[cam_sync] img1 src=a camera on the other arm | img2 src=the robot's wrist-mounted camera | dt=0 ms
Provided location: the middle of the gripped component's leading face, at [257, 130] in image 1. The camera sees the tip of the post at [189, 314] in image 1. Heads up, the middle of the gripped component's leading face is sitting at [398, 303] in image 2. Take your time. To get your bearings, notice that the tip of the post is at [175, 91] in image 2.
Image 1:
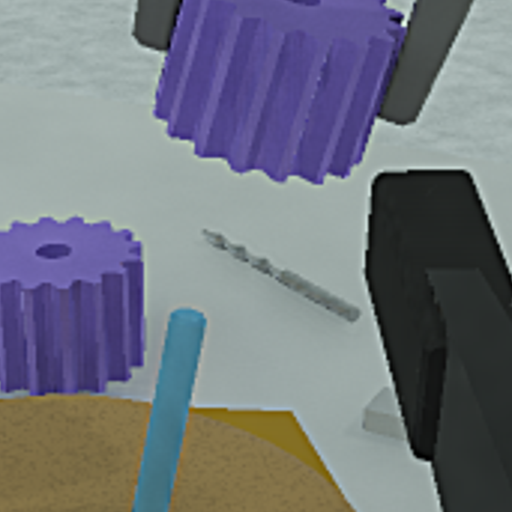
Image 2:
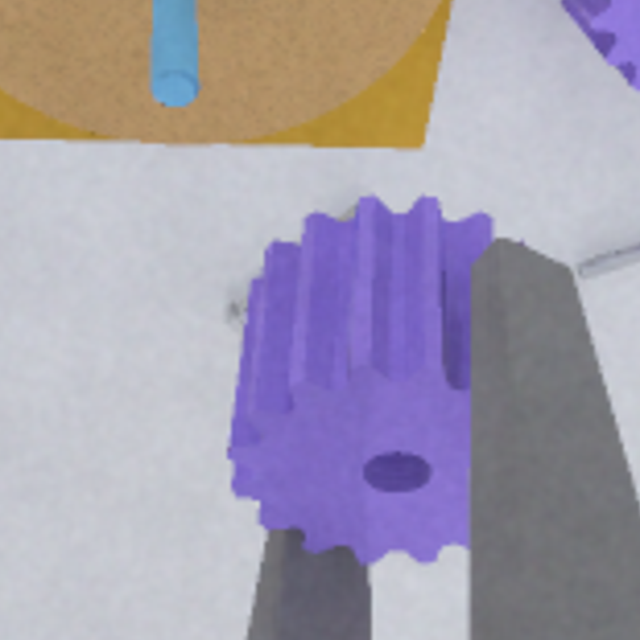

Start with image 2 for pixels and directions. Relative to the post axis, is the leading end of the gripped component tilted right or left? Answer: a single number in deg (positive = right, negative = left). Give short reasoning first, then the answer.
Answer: Leading end at [398, 303]
20 mm back along its center line: [397, 448]
If it were straight, that would be at [426, 444]
The difference has a component of 29.3 px left
At about 9.87 px/mm, that's 29.3 / 9.87 = 3.0 mm
Its back end leans asin(3.0 / 20) = 9° that way, so its leading end points right
Final answer: +9
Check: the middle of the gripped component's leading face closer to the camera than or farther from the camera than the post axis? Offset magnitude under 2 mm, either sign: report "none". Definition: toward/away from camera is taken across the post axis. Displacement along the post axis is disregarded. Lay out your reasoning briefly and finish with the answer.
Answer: Image 2: leading end at [398, 303], post at [175, 91]
Image 1: leading end at [257, 130], post at [189, 314]
Let g be the gap along the axis, d the offset away from image 2's camera, and s the offset to the right in image 2
s ≈ 22.4 mm
In image 2 it looks 24.2 mm out along the axis: 0.59 g + 0.8 d - 0.11 s = 24.2
In image 1 it looks 30.4 mm out along the axis: 0.92 g + 0.19 d + 0.35 s = 30.4
Solving: g = 20.8 mm, d = 18.0 mm
Final answer: farther
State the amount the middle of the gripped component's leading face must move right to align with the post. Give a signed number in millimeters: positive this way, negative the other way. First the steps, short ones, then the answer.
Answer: Leading end at [398, 303], post at [175, 91]
Gap along the axis ≈ 20.9 mm
Pushed straight on, it lands at [374, 185]
Its miss has a component of 187.0 px right
Scale that way ≈ 8.35 px/mm
Offset = 187.0 / 8.35 = 22.4 mm
Final answer: -22.4
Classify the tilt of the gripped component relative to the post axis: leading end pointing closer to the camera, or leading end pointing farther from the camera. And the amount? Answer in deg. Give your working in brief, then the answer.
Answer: If it were straight, the gripped component would be seen about 47° from end-on
It's seen about 47° from end-on
Its back end leans 47 - 47 = 0°
Final answer: 0°
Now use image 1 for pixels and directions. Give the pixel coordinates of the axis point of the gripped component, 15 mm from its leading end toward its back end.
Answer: [283, 43]
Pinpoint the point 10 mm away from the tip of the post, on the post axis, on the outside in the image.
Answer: [201, 252]
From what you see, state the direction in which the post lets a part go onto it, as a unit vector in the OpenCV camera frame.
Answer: [-0.16, 0.90, 0.40]
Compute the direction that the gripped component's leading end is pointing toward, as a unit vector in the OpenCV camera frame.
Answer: [-0.23, 0.83, 0.51]
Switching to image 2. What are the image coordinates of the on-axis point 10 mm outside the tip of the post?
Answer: [175, 145]
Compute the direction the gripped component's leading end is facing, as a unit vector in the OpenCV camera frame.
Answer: [-0.02, -0.64, 0.77]
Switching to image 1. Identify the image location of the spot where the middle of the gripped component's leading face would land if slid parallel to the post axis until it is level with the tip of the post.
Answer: [231, 251]
